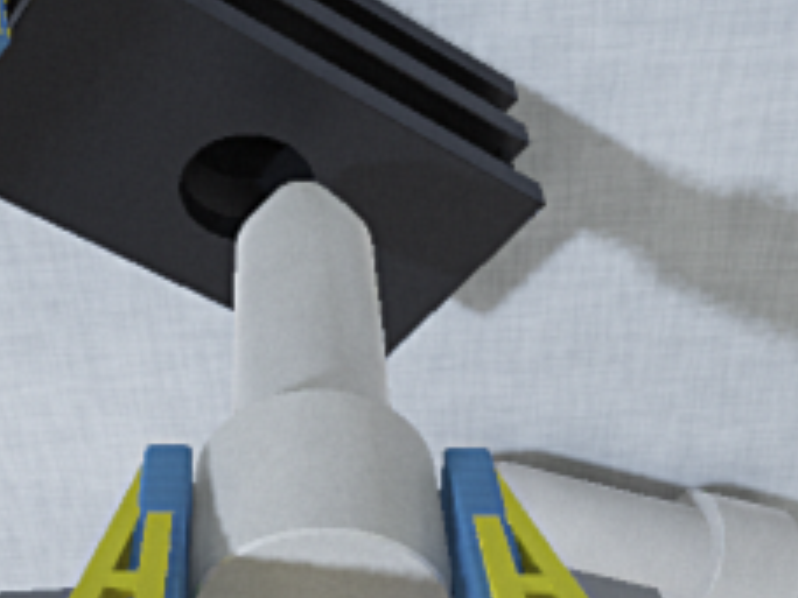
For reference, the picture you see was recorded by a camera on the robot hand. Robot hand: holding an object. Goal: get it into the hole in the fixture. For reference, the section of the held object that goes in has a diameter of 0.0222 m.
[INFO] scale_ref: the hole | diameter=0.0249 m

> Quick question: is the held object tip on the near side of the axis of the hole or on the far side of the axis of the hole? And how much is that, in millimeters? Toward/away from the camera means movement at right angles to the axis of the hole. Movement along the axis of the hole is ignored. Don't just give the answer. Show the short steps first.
Tip at (302, 210), hole at (247, 189)
Gap along the axis ≈ 15.5 mm
Pushed straight in, it lands at (299, 154)
Its miss has a component of 33.1 px to the near side
Scale that way ≈ 4.37 px/mm
Offset = 33.1 / 4.37 = 7.6 mm
Answer: near side, 7.6 mm
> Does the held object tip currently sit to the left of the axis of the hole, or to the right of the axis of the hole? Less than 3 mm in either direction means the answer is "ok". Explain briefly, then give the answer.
Tip at (302, 210), hole at (247, 189)
Gap along the axis ≈ 15.5 mm
Pushed straight in, it lands at (299, 154)
Its miss has a component of 52.8 px right
Scale that way ≈ 5.56 px/mm
Offset = 52.8 / 5.56 = 9.5 mm
Answer: right
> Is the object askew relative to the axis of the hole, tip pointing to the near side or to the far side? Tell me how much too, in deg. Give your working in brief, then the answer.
If it were straight, the object would be seen about 40° from end-on
It's seen about 32° from end-on
Its rear end leans 40 - 32 = 8° to the near side, so its tip points to the far side
Answer: far side, 8°
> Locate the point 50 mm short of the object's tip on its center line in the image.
(310, 396)
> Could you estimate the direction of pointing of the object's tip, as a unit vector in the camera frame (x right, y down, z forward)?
[0.00, -0.54, 0.84]
